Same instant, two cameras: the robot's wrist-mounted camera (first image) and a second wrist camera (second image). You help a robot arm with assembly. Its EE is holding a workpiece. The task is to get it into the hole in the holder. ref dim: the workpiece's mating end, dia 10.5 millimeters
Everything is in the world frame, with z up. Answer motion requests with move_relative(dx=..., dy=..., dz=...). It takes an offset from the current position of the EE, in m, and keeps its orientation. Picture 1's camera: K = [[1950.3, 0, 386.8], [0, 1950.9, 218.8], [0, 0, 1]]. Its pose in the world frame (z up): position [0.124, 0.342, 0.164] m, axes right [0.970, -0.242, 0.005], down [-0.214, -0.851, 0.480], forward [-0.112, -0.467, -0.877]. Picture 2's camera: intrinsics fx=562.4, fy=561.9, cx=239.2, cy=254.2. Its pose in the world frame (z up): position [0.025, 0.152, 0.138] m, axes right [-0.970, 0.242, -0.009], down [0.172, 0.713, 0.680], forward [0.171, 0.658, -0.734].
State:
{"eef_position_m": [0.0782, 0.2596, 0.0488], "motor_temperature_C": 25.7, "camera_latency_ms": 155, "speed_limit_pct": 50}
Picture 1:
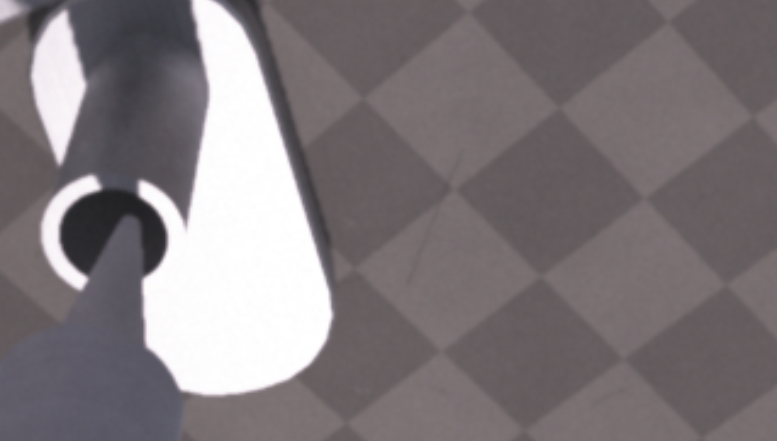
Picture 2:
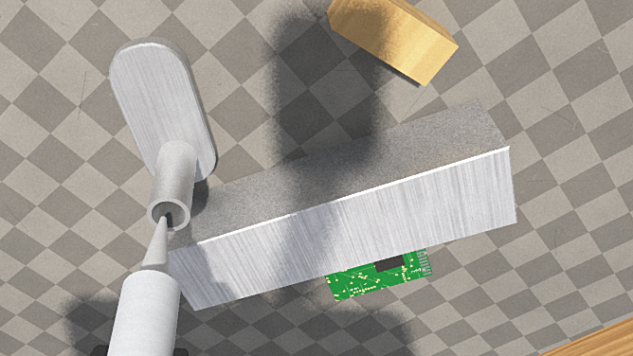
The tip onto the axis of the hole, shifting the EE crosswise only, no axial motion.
move_relative(dx=-0.0020, dy=-0.0010, dz=0.0000)
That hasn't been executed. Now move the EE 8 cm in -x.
move_relative(dx=-0.0800, dy=0.0000, dz=0.0000)
